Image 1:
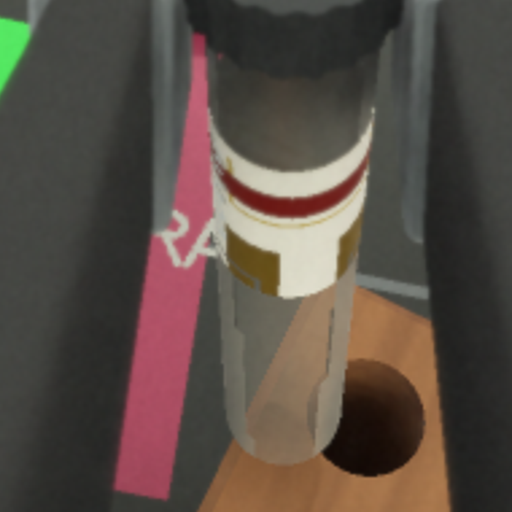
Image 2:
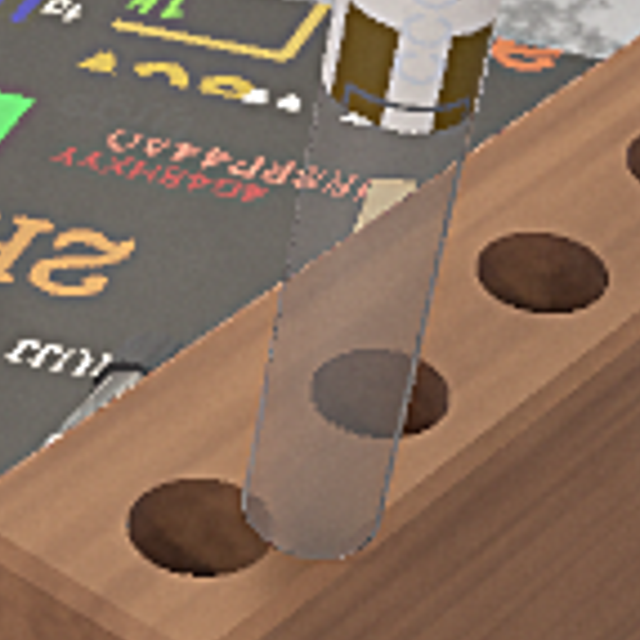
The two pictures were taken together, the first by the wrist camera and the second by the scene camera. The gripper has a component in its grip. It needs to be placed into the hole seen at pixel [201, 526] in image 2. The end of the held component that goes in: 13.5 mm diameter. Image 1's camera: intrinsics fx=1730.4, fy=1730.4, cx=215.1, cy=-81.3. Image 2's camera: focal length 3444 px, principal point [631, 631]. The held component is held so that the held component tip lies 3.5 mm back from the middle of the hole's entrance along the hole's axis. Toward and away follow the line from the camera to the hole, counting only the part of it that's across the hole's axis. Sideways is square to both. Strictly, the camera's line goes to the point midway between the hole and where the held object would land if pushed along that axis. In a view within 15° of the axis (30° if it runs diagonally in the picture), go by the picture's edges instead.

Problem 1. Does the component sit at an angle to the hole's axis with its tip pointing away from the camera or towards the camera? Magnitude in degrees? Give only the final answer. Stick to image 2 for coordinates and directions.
away, 1°
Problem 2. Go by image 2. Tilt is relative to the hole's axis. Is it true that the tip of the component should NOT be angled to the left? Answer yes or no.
yes
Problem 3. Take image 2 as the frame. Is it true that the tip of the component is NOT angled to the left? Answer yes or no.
no
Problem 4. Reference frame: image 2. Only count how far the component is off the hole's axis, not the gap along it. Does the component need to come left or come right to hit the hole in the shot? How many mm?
Left, 10 mm
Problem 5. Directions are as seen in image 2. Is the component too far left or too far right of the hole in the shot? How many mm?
Right, 10 mm
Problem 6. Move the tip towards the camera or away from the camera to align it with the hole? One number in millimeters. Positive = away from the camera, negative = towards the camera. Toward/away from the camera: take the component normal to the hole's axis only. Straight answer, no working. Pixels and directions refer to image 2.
+1
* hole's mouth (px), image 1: [365, 416]
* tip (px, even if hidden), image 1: [283, 410]
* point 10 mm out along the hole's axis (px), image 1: [378, 388]
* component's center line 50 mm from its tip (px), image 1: [287, 233]
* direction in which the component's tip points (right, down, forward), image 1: [0.02, 0.57, 0.82]
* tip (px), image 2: [310, 516]
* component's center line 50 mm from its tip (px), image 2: [398, 94]
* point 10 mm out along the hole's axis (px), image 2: [205, 447]
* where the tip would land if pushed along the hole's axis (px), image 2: [307, 543]
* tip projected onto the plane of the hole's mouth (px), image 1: [280, 419]
